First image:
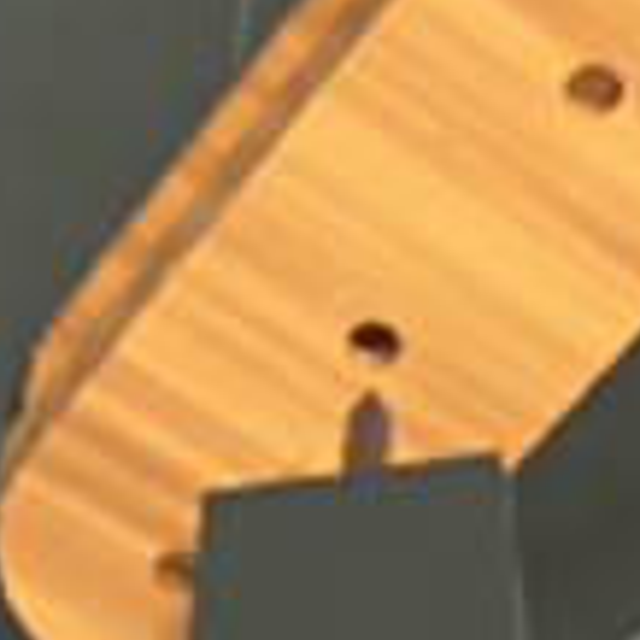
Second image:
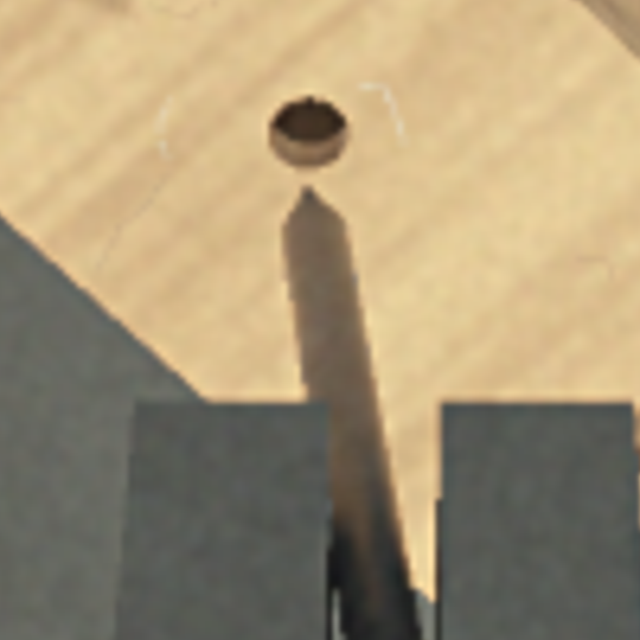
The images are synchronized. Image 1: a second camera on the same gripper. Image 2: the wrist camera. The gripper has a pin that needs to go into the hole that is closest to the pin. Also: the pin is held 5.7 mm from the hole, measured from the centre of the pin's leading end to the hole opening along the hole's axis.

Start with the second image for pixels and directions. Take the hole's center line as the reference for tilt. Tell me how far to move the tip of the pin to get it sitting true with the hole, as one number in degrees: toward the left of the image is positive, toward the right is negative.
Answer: -5°

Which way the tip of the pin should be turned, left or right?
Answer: It should be turned to the right.

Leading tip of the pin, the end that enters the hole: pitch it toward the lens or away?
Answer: Toward the lens

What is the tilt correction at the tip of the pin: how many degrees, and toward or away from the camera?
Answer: 2° toward the camera

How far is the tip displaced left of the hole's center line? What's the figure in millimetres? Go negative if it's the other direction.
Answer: 0.0
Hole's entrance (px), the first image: (373, 346)
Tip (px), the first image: (372, 391)
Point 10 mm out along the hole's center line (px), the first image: (373, 426)
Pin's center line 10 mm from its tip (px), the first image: (365, 464)
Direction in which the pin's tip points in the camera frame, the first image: [0.05, -0.48, 0.88]
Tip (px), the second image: (306, 190)
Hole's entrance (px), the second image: (308, 133)
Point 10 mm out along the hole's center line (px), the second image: (305, 238)
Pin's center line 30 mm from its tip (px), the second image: (364, 529)
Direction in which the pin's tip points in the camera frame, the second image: [-0.09, -0.35, 0.93]
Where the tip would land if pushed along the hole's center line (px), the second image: (308, 131)
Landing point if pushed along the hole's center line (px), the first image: (371, 346)
